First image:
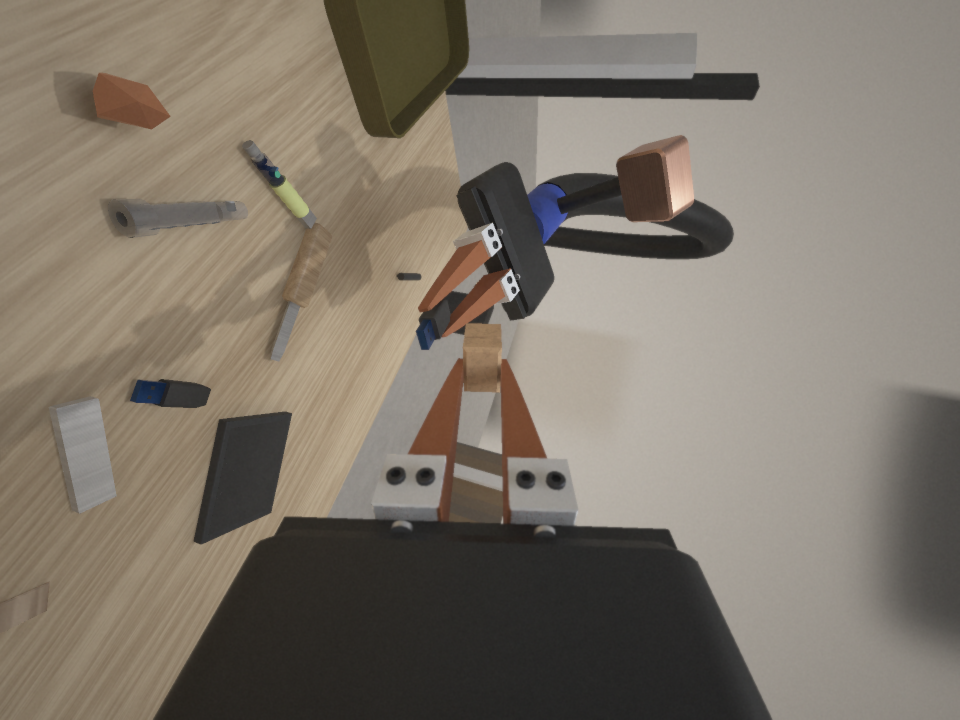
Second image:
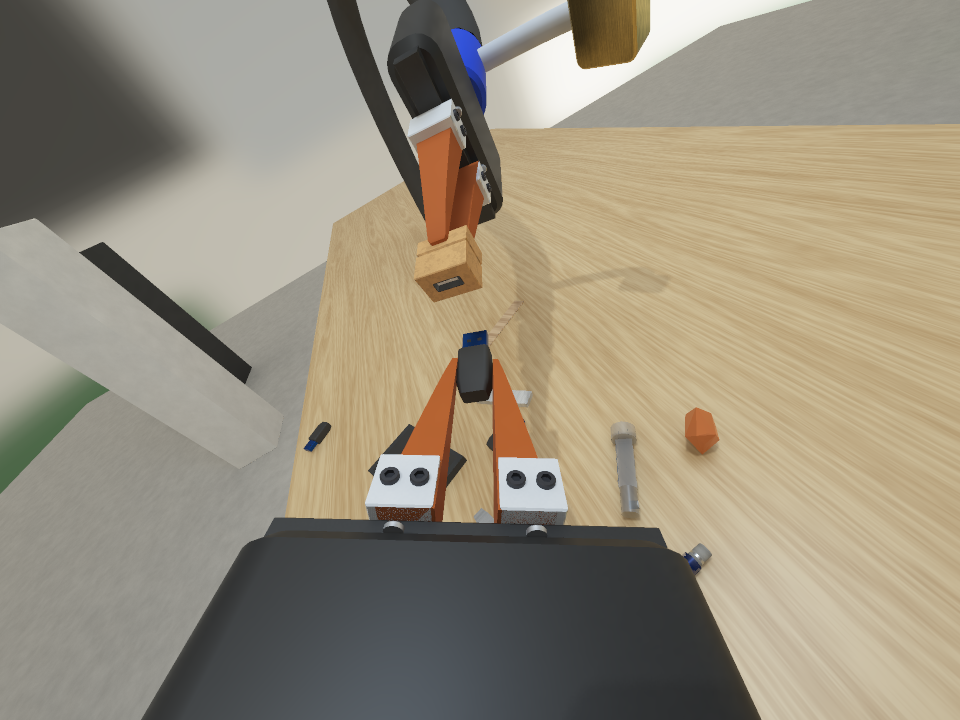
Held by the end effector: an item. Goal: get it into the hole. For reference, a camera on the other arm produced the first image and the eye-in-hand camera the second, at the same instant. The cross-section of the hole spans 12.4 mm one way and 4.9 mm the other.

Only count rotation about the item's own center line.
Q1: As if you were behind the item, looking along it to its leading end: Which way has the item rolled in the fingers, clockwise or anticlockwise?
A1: anticlockwise

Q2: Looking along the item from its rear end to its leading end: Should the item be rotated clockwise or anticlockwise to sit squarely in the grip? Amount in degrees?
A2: 15° clockwise

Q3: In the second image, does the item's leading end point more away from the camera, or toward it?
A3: away
